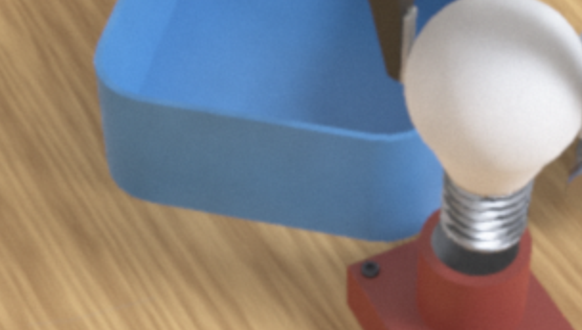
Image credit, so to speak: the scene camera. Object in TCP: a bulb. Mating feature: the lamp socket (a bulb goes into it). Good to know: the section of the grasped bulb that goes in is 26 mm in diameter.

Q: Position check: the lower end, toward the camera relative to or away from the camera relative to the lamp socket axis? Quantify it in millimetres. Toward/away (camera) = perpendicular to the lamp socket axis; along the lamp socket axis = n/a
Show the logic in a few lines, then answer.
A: Lower end at (483, 220), lamp socket at (475, 241)
Gap along the axis ≈ 15.0 mm
Pushed straight in, it lands at (480, 252)
Its miss has a component of 10.7 px toward the camera
Scale that way ≈ 2.59 px/mm
Offset = 10.7 / 2.59 = 4.1 mm
=> Toward, 4.1 mm
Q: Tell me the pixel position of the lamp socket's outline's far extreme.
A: (479, 208)
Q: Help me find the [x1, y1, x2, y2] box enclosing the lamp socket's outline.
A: [431, 208, 519, 276]
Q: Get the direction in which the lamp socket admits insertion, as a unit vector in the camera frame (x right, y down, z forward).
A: [0.00, 0.71, 0.71]
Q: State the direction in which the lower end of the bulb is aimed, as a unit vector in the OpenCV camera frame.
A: [0.00, 0.71, 0.71]
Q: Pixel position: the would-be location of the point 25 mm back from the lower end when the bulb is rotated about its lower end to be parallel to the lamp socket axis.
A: (488, 162)
